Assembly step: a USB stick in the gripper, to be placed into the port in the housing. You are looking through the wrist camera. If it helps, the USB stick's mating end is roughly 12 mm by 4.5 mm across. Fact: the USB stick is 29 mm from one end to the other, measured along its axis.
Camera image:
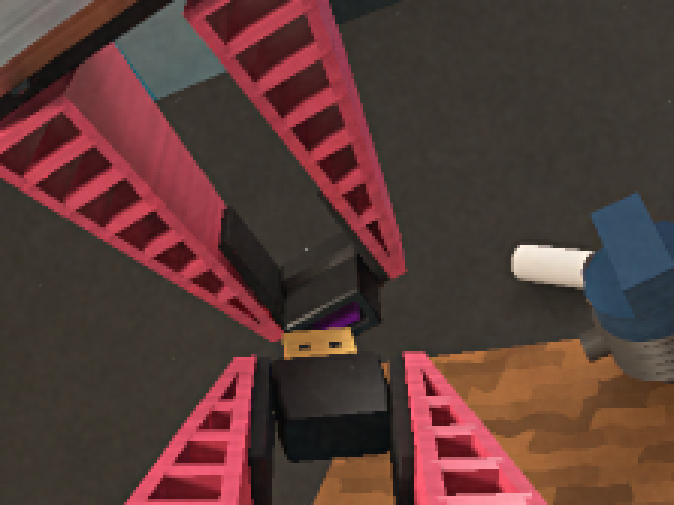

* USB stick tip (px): (316, 340)
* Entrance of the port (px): (333, 325)
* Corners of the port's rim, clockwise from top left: (297, 331), (355, 300), (369, 320), (312, 350)
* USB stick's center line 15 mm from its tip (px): (327, 386)
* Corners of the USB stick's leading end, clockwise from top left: (282, 331), (350, 326), (350, 347), (283, 353)
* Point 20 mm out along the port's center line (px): (335, 389)
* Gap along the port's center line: 11.8 mm
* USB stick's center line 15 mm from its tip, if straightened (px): (316, 391)
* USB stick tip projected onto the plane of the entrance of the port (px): (316, 304)
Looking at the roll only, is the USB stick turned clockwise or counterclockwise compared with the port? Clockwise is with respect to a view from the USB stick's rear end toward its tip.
Clockwise
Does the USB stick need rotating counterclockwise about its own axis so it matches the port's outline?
Yes
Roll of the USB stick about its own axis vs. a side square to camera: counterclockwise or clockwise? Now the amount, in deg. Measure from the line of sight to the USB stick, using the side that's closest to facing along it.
9° clockwise
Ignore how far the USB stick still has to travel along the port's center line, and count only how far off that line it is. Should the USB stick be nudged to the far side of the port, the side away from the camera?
Yes
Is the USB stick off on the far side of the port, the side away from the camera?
No
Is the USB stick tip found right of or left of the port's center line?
Left
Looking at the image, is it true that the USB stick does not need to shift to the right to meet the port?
No
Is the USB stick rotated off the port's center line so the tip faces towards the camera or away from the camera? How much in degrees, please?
4° away
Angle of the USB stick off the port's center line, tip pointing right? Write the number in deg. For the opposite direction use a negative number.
-7
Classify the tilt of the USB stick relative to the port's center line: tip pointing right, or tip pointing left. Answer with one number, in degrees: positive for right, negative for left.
-7
